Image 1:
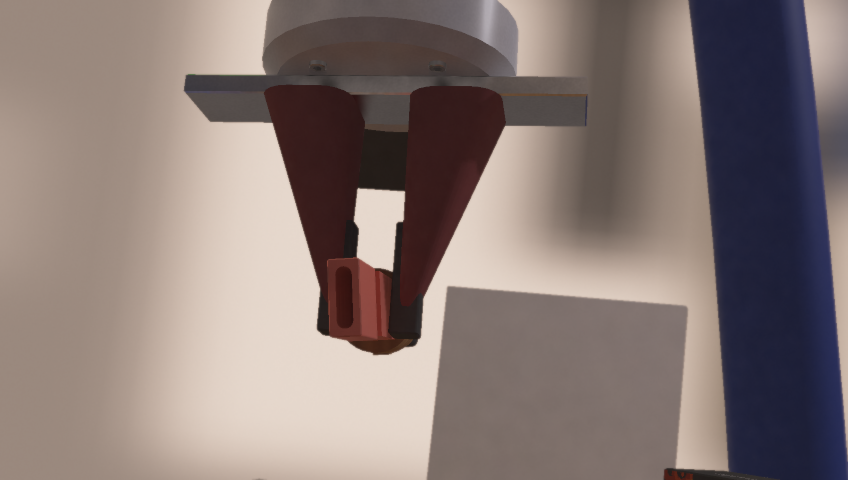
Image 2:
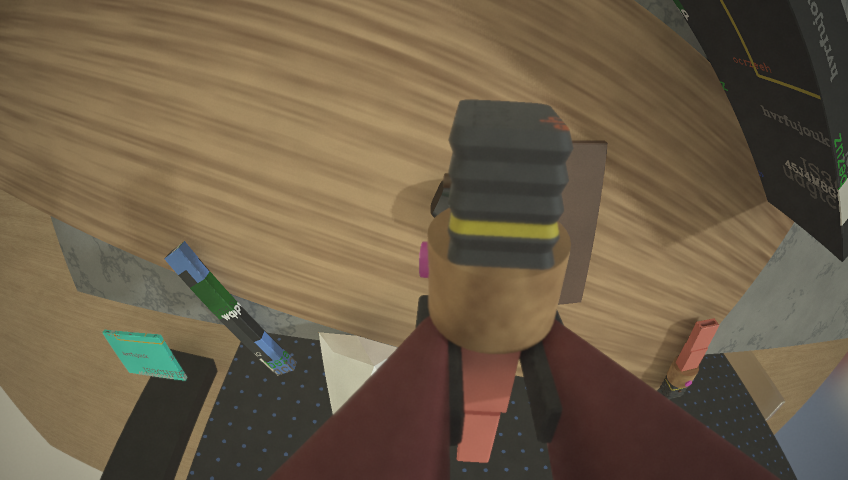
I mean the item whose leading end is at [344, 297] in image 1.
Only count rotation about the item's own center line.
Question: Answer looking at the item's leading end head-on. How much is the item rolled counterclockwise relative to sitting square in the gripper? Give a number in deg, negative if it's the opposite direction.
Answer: +5.1
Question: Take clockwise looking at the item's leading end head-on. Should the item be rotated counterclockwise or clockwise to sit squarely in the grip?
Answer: Clockwise
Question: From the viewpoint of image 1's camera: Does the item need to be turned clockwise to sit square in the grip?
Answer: Yes
